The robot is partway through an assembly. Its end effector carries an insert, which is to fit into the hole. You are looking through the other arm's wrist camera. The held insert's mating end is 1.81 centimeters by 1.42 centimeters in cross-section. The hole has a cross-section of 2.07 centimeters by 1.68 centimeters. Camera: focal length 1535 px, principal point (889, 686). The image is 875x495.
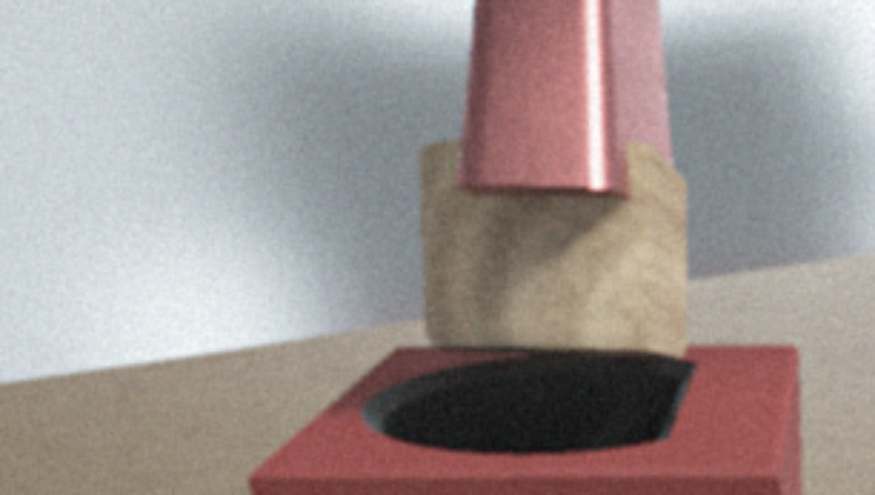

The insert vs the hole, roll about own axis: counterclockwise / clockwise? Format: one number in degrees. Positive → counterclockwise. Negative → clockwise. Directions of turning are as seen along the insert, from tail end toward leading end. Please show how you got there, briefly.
Across its leading end, its midline runs from (470, 349) to (697, 354)
Matched to the hole, that would run from (469, 349) to (698, 354)
So it's rolled about 1° clockwise
Answer: -1
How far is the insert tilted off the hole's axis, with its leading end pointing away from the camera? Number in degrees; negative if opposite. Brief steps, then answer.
If it were straight, the insert would be seen about 77° from end-on
It's seen about 92° from end-on
Its tail end leans 92 - 77 = 15° farther from the camera, so its leading end points closer to the camera
Answer: -15
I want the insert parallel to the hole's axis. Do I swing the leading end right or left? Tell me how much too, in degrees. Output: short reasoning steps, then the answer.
Leading end at (584, 352)
10 mm back along its center line: (581, 176)
If it were straight, that would be at (568, 176)
The difference has a component of 13.2 px right
At about 17.74 px/mm, that's 13.2 / 17.74 = 0.7 mm
Its tail end leans asin(0.7 / 10) = 4° that way, so its leading end points left
Answer: Right, 4 degrees
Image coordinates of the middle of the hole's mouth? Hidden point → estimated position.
(560, 398)
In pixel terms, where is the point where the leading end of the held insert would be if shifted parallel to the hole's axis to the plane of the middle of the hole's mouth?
(587, 392)
